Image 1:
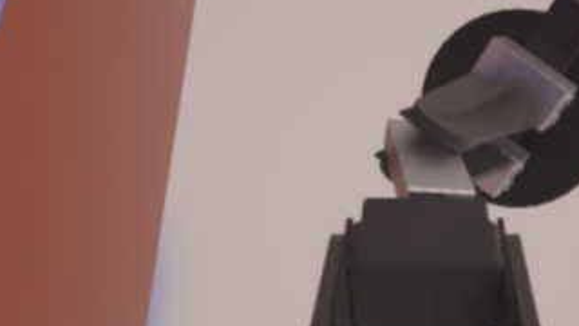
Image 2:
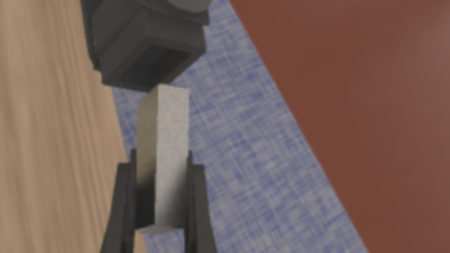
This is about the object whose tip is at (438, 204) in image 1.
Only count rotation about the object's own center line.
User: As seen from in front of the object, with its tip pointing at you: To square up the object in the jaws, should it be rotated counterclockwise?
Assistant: No

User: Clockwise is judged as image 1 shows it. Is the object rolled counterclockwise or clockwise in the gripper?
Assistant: Counterclockwise
